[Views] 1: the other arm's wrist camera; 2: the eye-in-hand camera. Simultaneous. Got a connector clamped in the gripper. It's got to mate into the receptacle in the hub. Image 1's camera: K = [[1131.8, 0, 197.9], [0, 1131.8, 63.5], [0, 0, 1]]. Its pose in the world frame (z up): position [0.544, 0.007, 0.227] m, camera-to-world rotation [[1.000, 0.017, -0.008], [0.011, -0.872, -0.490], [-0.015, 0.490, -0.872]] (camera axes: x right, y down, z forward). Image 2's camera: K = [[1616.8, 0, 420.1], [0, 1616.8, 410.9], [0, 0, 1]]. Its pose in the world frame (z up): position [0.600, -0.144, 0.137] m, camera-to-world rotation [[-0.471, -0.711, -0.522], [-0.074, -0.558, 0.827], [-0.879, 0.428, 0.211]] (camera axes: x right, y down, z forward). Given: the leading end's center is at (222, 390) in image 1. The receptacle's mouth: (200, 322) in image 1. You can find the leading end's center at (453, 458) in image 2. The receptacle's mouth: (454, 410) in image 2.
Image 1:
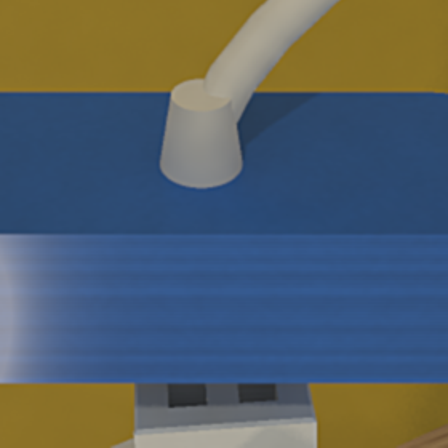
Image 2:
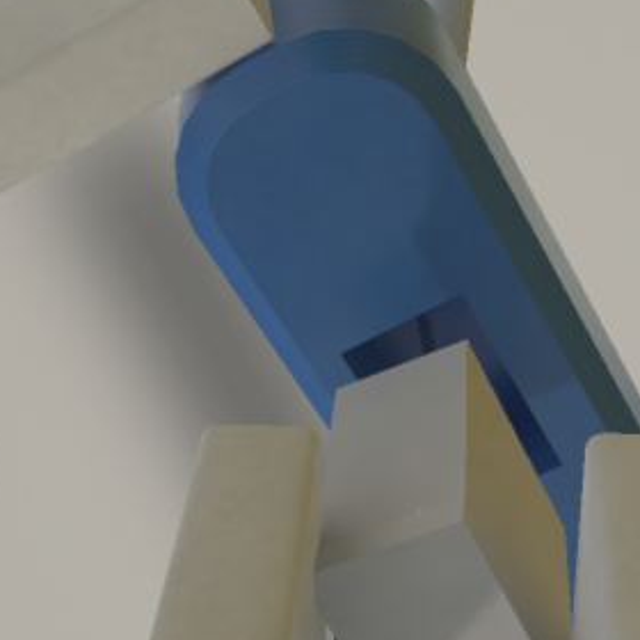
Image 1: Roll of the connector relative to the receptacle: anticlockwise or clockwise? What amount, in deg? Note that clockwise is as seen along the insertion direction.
2° clockwise
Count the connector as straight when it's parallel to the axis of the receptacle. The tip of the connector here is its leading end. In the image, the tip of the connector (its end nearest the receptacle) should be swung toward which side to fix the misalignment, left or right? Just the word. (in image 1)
right
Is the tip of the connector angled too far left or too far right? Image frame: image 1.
Too far left
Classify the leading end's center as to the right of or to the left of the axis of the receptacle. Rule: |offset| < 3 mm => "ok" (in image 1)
ok
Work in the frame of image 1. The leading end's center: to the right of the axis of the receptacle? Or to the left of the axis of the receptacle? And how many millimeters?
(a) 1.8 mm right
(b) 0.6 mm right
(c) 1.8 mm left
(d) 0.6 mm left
a
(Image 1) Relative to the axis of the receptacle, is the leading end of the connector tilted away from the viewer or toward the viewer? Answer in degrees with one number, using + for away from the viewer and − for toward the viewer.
+6
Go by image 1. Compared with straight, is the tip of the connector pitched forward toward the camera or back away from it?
The tip is pitched back away from the camera.
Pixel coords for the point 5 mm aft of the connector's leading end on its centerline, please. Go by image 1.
(224, 436)
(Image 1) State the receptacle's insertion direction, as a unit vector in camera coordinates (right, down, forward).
[0.00, -0.86, -0.51]
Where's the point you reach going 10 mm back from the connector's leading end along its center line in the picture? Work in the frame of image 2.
(451, 559)
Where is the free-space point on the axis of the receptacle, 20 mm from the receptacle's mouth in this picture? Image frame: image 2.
(492, 606)
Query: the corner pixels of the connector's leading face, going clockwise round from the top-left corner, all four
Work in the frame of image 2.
(336, 386), (466, 336), (564, 525), (441, 568)
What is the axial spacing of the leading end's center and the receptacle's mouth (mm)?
7.7
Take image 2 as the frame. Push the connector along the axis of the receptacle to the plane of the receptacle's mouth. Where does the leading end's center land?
(441, 391)
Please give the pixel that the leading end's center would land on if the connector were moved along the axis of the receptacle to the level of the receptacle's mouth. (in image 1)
(223, 323)
